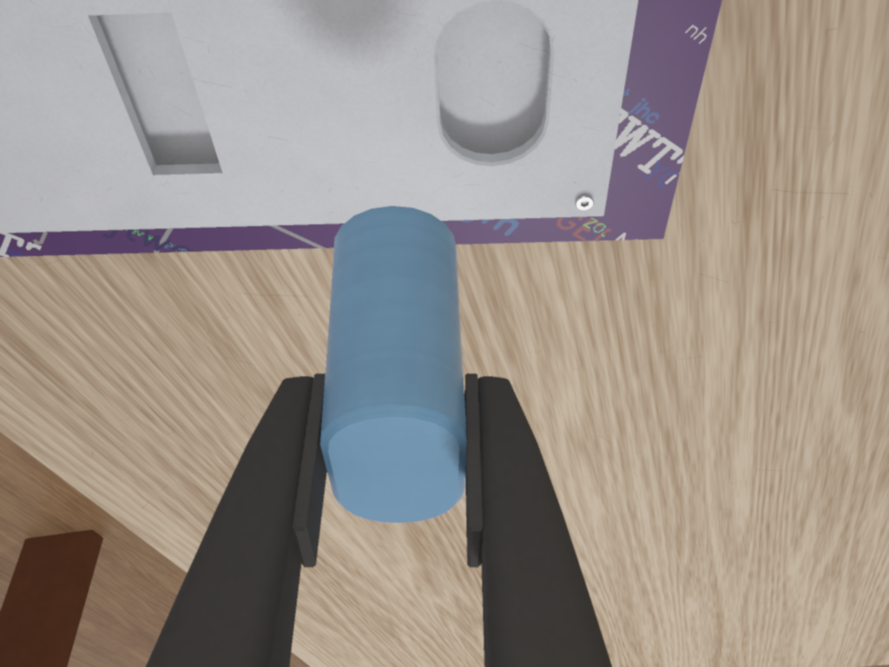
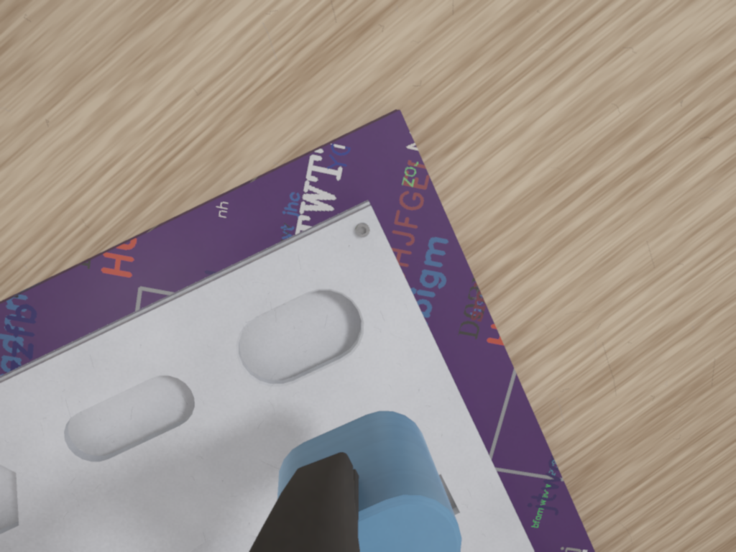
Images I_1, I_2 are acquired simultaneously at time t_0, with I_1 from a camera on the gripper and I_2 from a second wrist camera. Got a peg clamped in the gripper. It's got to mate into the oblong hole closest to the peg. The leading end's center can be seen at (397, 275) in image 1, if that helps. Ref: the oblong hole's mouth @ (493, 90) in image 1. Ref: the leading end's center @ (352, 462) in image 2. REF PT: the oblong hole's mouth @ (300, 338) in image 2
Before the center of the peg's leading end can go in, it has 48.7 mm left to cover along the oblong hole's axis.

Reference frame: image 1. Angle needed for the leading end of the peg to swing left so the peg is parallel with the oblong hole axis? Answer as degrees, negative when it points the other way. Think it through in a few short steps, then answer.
Leading end at (397, 275)
30 mm back along its center line: (396, 414)
If it were straight, that would be at (391, 410)
The difference has a component of 5.3 px right
At about 6.12 px/mm, that's 5.3 / 6.12 = 0.9 mm
Its tail end leans asin(0.9 / 30) = 2° that way, so its leading end points left
Answer: -2
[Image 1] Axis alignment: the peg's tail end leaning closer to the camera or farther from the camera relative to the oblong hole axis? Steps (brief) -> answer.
If it were straight, the peg would be seen about 47° from end-on
It's seen about 49° from end-on
Its tail end leans 49 - 47 = 2° farther from the camera, so its leading end points closer to the camera
Answer: farther
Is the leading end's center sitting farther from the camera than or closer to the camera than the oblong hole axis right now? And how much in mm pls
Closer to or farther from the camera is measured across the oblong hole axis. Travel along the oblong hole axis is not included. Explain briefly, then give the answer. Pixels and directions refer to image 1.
Image 1: leading end at (397, 275), oblong hole at (493, 90)
Image 2: leading end at (352, 462), oblong hole at (300, 338)
Let g be the gap along the axis, d the offset away from image 1's camera, and s the offset to the right in image 1
s ≈ -19.6 mm
In image 1 it looks 31.3 mm out along the axis: 0.57 g + 0.82 d + 0.08 s = 31.3
In image 2 it looks 30.0 mm out along the axis: 0.34 g - 0.46 d - 0.82 s = 30.0
Solving: g = 49.1 mm, d = 6.0 mm
Answer: farther, 6.0 mm
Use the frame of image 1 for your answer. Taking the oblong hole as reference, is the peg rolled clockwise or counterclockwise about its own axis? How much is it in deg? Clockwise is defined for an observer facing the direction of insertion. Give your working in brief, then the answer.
Across its leading end, its midline runs from (345, 276) to (449, 274)
Matched to the oblong hole, that would run from (345, 278) to (449, 273)
So it's rolled about 2° clockwise
Answer: clockwise, 2°
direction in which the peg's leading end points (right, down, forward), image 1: [-0.03, -0.80, 0.60]
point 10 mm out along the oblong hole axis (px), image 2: (299, 350)
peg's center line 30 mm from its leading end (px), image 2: (362, 532)
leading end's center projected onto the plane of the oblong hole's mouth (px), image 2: (344, 382)
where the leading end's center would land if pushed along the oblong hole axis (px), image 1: (404, 116)
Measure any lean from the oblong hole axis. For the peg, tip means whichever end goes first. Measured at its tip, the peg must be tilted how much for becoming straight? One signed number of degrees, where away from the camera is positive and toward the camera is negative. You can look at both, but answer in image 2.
-2°
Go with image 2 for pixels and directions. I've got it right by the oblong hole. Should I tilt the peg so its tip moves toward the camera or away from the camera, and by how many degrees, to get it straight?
Tip toward the camera, 2°
